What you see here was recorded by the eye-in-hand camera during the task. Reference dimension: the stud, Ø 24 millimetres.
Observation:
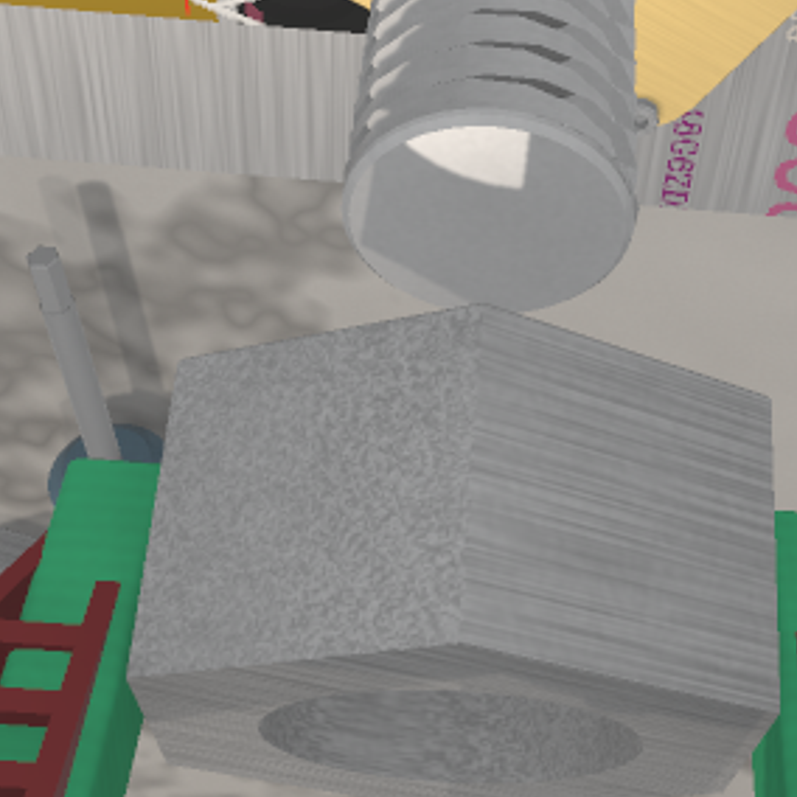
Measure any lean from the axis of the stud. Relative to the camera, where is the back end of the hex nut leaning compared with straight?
Away from the camera

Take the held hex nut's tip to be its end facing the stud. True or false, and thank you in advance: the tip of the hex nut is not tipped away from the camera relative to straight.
True
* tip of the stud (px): (487, 225)
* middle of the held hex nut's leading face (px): (471, 440)
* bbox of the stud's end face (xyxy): [350, 126, 625, 314]
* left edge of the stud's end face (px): (348, 215)
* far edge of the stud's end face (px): (480, 313)
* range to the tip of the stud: 14.0 cm
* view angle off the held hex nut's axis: 68°
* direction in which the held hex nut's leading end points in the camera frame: [0.03, -0.84, 0.54]
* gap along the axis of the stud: 20.5 mm
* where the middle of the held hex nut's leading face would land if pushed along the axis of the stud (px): (487, 224)
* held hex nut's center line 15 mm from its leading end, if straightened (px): (456, 633)
